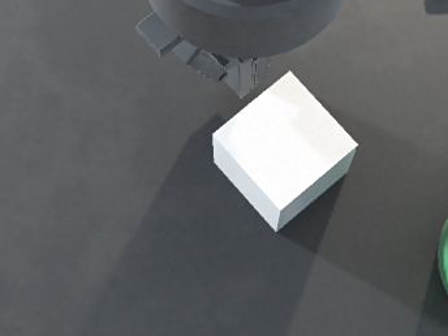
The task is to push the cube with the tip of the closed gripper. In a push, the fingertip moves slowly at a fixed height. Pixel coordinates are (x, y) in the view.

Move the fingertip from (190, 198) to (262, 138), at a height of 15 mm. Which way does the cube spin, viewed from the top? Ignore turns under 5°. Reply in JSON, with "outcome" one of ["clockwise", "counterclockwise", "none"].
{"outcome": "clockwise"}
